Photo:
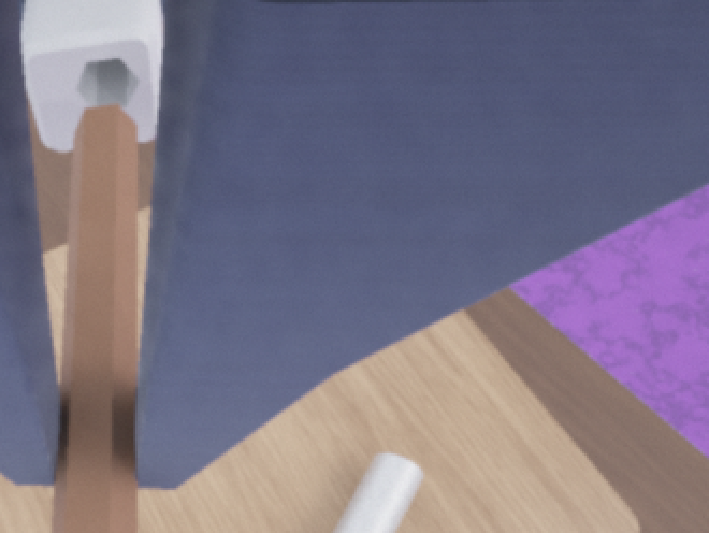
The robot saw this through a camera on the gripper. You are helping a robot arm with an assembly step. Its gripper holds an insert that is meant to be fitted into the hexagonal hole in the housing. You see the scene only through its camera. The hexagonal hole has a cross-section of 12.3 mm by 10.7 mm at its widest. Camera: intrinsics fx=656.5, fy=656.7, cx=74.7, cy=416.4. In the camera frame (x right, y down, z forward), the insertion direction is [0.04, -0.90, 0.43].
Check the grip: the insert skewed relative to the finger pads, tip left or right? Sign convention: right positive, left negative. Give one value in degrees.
0

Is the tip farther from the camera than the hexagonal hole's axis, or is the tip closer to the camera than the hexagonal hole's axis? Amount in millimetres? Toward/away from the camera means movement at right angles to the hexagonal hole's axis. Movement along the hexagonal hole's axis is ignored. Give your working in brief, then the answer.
Tip at (105, 126), hexagonal hole at (107, 85)
Gap along the axis ≈ 8.8 mm
Pushed straight in, it lands at (106, 93)
Its miss has a component of 8.3 px farther from the camera
Scale that way ≈ 4.63 px/mm
Offset = 8.3 / 4.63 = 1.8 mm
Answer: Farther, 1.8 mm
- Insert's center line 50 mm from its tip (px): (98, 361)
